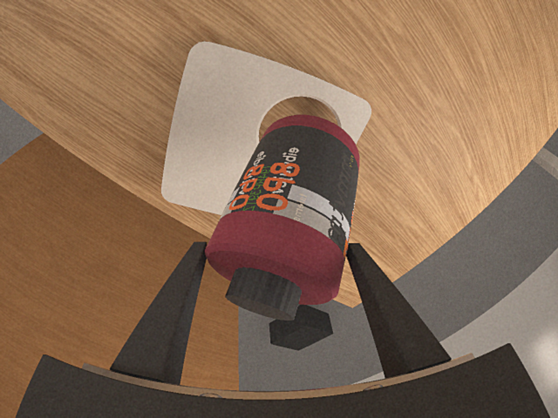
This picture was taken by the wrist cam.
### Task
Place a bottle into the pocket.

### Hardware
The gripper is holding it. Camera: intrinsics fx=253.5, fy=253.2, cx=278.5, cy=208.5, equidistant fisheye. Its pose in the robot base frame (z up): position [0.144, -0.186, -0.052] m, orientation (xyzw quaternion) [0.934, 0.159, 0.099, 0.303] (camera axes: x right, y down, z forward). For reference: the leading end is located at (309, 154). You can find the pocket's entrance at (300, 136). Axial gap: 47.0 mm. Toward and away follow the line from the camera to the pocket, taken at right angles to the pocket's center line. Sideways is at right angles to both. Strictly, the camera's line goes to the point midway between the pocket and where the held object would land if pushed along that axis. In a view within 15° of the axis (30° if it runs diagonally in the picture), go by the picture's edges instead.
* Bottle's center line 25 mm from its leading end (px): (299, 186)
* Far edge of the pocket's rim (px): (314, 168)
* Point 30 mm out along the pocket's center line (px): (307, 152)
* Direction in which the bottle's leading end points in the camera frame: [0.29, -0.79, 0.53]
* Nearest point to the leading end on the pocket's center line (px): (312, 164)
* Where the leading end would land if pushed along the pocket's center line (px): (297, 129)
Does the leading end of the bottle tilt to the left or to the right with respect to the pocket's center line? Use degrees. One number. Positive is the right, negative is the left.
27.8
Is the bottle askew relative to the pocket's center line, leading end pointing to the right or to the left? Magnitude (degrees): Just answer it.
27.8 degrees right
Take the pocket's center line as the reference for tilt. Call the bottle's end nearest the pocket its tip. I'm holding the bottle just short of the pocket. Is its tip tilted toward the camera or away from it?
Toward the camera.
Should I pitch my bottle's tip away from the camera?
Yes.
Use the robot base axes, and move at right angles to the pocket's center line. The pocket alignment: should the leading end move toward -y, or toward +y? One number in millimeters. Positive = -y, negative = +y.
5.2
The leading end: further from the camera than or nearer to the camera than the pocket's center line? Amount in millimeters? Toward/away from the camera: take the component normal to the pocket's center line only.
6.6 mm nearer
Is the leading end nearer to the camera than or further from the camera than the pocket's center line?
Nearer
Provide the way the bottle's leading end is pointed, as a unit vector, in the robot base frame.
[0.23, 0.43, -0.88]
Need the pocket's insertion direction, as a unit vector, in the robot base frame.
[0.00, 0.00, -1.00]
